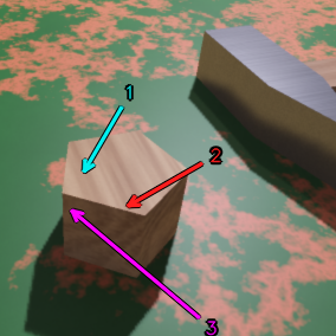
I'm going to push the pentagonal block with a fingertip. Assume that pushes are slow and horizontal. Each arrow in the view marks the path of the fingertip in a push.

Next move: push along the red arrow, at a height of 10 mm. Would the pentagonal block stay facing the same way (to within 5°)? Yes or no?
Yes
